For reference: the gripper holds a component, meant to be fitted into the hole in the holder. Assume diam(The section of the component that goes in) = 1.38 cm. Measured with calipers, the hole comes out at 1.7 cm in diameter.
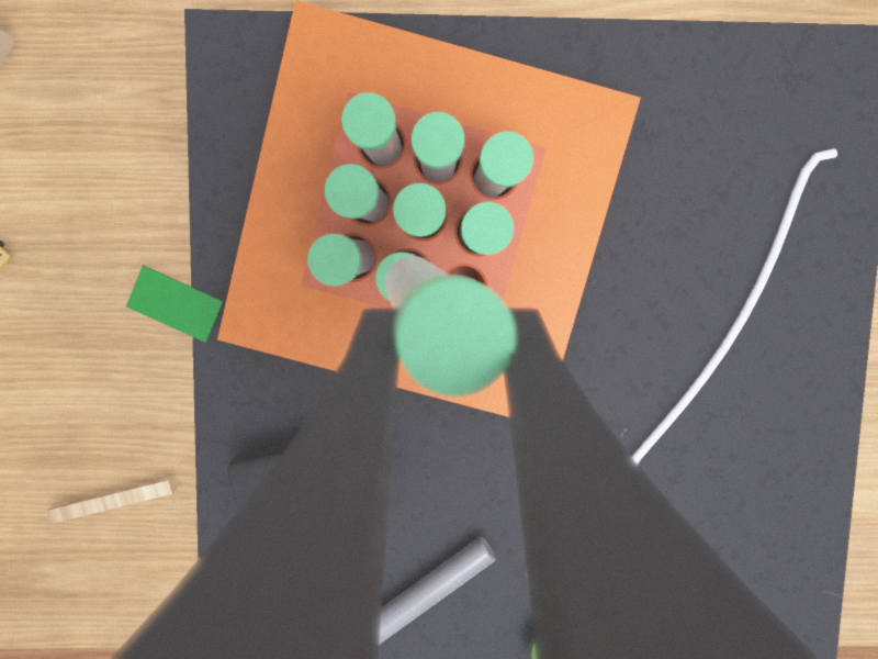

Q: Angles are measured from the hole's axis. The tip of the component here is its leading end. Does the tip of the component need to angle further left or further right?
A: Further right
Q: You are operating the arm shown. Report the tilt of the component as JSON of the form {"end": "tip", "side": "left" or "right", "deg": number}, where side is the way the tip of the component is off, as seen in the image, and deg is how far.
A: {"end": "tip", "side": "left", "deg": 7}
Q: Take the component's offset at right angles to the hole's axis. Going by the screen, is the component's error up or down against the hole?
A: The error is up on the screen.
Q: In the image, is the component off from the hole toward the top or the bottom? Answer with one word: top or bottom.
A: top
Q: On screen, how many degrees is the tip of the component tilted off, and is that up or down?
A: 2°, up
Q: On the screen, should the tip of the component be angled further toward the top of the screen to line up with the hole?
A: No
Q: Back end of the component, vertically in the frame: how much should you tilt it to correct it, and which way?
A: 2°, up
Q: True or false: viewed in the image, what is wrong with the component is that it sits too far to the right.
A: False
